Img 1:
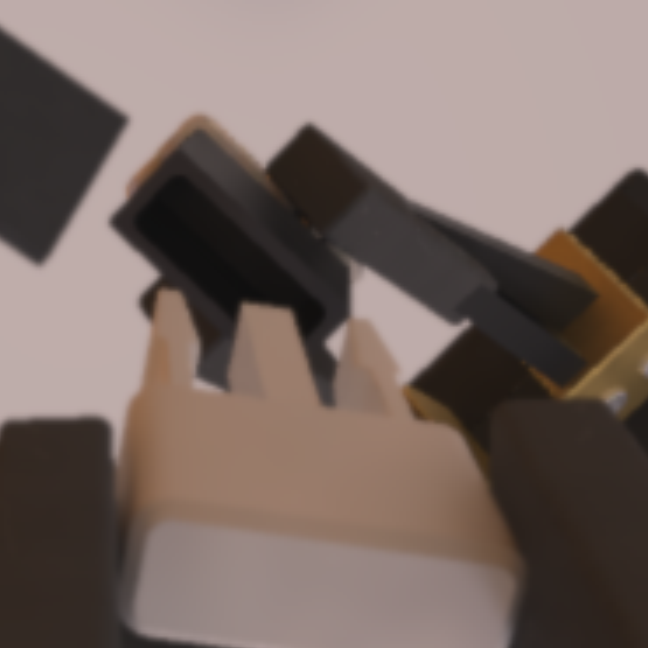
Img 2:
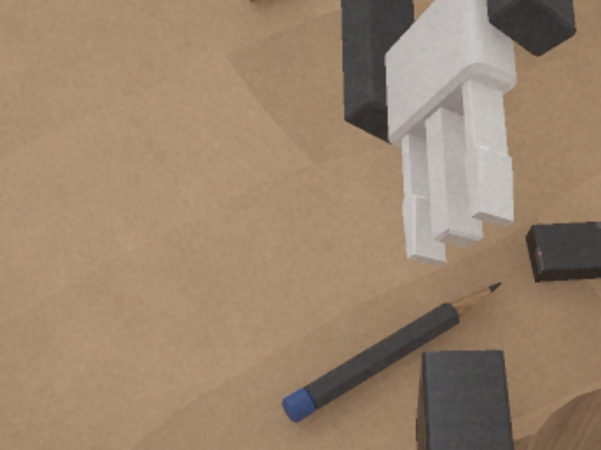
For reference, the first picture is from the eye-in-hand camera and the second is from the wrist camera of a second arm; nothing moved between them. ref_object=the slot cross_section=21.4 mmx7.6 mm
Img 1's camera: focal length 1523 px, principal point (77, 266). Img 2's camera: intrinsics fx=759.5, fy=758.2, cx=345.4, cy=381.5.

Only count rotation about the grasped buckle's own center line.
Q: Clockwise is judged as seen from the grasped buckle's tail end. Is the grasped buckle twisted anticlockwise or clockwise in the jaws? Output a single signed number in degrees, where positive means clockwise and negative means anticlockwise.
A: 11.3

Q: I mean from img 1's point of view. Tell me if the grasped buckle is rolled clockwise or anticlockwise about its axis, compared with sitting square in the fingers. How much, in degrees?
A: clockwise, 11.3°

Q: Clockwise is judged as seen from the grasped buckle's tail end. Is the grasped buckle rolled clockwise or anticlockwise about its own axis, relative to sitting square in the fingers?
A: clockwise

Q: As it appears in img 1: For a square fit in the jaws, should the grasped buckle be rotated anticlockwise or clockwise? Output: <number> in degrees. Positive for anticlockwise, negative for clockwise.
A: 11.3
